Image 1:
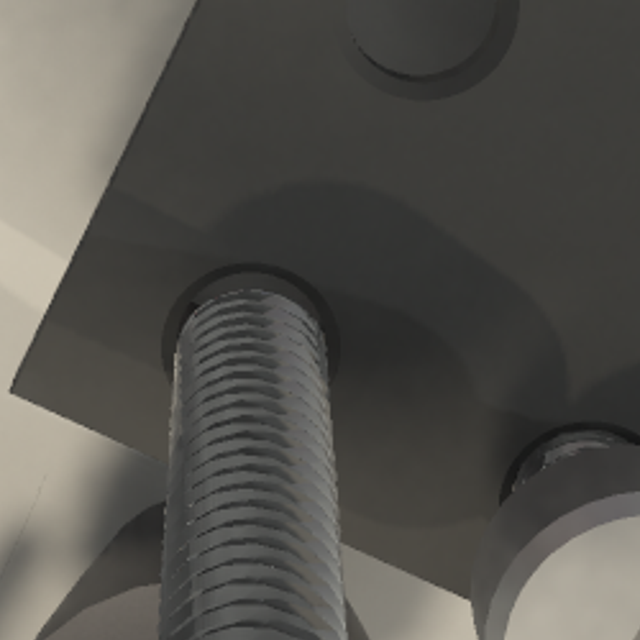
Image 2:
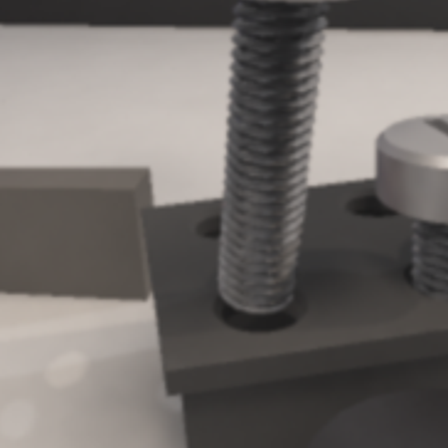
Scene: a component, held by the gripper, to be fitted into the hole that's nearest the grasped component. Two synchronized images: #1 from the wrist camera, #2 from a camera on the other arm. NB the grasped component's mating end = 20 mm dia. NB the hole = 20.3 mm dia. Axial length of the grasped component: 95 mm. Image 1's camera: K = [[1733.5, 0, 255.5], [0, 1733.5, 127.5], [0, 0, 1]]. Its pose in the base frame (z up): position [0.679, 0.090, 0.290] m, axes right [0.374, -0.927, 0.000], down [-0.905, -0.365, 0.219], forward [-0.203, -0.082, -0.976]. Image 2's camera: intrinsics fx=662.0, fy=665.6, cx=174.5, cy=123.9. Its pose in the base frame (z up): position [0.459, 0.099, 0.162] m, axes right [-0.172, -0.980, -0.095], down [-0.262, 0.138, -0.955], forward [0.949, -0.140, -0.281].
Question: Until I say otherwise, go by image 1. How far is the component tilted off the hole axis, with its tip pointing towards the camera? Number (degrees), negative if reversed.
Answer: 11
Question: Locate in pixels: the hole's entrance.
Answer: (250, 348)
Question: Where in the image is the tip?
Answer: (250, 349)
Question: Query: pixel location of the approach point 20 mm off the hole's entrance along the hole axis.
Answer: (250, 404)
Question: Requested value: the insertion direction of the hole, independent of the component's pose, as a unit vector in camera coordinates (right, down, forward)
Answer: [0.00, -0.22, 0.98]
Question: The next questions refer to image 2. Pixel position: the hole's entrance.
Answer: (260, 305)
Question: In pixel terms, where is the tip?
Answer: (255, 289)
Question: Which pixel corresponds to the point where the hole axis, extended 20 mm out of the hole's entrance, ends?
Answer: (255, 233)
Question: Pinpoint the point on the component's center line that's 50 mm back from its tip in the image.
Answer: (271, 111)
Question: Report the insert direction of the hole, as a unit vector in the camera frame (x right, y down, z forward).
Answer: [0.09, 0.95, 0.28]
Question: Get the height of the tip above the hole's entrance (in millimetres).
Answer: 3.9 mm
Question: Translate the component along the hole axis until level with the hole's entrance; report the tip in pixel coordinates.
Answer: (256, 303)
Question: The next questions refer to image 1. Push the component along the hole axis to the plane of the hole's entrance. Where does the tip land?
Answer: (250, 339)
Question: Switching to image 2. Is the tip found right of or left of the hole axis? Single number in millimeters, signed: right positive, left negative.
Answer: -0.8
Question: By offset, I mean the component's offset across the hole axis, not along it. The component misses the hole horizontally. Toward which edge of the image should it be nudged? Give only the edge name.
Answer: right
